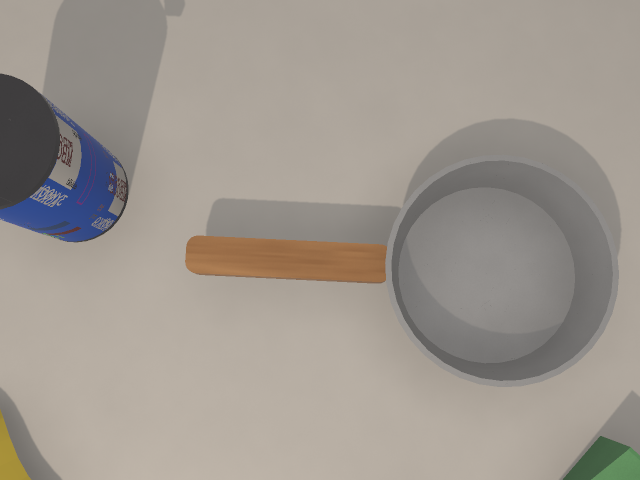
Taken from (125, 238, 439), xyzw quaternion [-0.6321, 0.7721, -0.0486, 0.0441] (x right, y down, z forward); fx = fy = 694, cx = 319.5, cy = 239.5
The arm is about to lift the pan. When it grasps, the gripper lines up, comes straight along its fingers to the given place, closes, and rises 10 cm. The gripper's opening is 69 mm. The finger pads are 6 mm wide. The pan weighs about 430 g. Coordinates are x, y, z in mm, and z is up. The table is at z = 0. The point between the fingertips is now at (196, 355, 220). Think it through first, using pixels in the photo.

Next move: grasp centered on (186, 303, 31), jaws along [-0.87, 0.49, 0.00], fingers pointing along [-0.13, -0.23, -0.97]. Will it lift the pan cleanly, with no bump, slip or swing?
Open fingertips: (176, 306) and (214, 195)
Their height above the table: 31 mm
Way in: clear.
The fingers overlap it by 8 mm from their tips.
Width at the pads: 21 mm
Once gripped, the pads press on it about 15° from head-on.
Weight: about 430 g
Center of mass: (475, 271)
That's more twist than the pads can resist.
Answer: No
